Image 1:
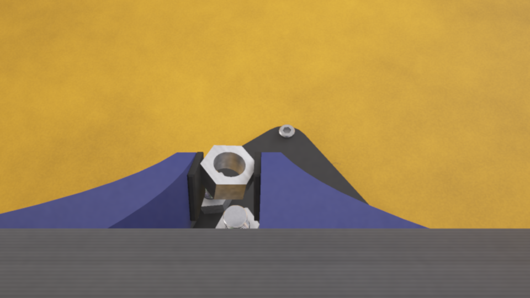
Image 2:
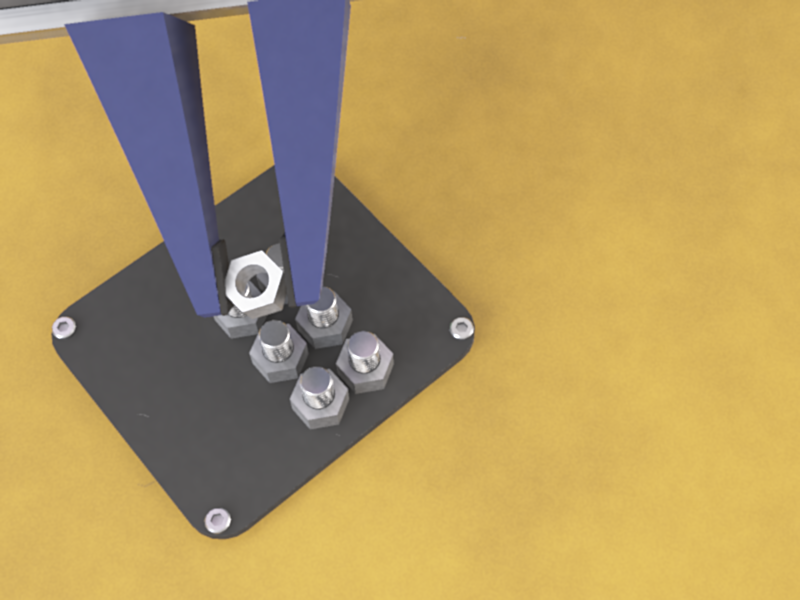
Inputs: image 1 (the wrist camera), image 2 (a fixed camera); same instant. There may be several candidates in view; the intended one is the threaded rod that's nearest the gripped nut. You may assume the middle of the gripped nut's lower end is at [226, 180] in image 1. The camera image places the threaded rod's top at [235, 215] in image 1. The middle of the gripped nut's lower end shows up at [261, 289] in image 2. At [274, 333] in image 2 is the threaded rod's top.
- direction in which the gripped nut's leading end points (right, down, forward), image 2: [0.21, 0.27, 0.94]
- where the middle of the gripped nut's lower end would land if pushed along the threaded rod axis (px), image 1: [235, 215]
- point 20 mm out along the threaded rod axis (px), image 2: [264, 296]
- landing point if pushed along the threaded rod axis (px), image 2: [273, 333]
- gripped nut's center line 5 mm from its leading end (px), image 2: [254, 283]
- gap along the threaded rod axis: 23.7 mm
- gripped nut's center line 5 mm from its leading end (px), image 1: [228, 168]

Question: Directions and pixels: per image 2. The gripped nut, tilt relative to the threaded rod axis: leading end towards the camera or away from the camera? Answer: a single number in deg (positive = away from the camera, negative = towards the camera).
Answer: 8

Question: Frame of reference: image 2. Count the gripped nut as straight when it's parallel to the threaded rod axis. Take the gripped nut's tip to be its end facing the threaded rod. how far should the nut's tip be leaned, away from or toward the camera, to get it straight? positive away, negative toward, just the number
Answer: -8°

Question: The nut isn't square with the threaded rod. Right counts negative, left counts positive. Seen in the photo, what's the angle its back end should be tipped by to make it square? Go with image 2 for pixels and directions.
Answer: -14°

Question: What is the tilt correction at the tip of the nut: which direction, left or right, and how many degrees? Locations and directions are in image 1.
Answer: Right, 15°

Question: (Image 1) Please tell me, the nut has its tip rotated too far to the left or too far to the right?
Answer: Too far to the left.

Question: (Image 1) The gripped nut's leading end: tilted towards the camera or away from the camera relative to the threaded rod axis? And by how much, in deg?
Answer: towards, 7 degrees
